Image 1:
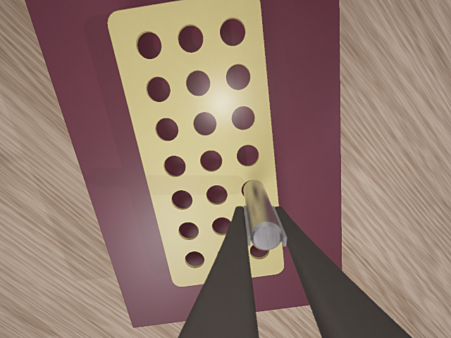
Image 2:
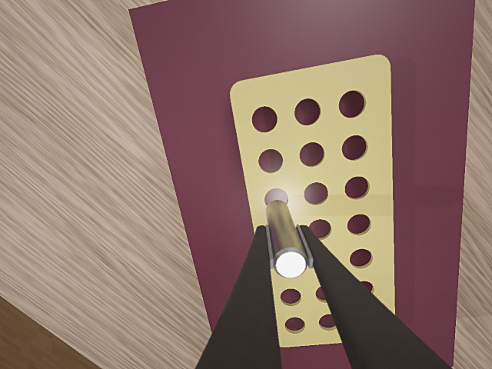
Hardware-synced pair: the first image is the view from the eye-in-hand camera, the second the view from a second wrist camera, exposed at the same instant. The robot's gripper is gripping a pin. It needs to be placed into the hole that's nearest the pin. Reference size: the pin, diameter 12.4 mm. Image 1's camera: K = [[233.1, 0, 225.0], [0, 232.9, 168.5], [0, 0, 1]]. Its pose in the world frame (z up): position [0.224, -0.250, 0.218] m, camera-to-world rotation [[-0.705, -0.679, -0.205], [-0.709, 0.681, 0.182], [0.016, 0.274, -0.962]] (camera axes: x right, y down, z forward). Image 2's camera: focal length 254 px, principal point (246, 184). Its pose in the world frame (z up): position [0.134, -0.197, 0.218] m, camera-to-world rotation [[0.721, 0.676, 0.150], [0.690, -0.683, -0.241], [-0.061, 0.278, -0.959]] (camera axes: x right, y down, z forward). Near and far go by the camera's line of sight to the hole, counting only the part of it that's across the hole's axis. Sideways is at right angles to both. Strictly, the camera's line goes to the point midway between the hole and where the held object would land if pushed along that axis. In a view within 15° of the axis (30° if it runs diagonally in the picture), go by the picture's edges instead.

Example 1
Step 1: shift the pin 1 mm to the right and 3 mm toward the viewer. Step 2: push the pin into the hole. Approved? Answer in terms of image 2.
Not yet. Tilt the pin's tail end 2° to the left, pivoting on its tip. Then make that move, and slide it straight in.
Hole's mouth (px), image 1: (252, 190)
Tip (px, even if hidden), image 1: (253, 189)
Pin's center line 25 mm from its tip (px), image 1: (258, 207)
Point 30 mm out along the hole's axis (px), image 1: (259, 211)
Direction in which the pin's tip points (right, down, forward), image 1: [0.02, -0.28, 0.96]
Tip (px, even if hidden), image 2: (276, 209)
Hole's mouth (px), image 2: (276, 199)
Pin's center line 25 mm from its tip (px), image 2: (282, 230)
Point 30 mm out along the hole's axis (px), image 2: (279, 221)
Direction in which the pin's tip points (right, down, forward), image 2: [0.02, -0.28, 0.96]
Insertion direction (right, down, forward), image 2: [0.06, -0.28, 0.96]
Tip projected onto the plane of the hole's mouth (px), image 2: (276, 205)
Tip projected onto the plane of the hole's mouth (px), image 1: (252, 184)
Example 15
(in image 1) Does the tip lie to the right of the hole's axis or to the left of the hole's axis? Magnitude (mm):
1 mm right
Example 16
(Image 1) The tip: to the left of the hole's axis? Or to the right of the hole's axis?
Right
